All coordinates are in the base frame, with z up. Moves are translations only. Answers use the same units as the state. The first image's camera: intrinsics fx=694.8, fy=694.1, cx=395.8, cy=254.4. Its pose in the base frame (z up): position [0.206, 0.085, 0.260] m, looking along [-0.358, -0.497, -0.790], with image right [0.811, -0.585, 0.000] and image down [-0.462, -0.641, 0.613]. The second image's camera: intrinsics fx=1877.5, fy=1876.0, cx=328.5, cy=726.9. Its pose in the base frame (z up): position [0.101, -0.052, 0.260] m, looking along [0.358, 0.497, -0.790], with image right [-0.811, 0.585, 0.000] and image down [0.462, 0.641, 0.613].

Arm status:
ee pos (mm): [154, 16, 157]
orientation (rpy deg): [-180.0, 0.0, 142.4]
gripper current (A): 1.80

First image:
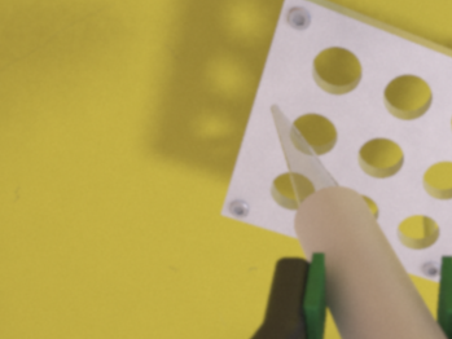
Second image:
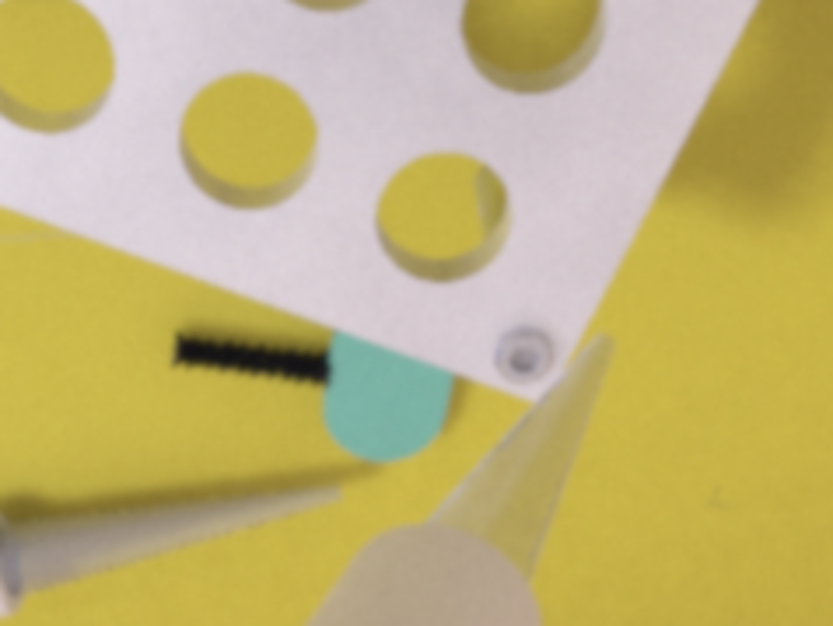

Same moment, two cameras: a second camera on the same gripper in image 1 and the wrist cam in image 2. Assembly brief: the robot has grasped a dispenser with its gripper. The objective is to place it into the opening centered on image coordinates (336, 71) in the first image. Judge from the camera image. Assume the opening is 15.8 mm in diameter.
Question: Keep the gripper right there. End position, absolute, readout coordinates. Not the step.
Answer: [154, 16, 157]
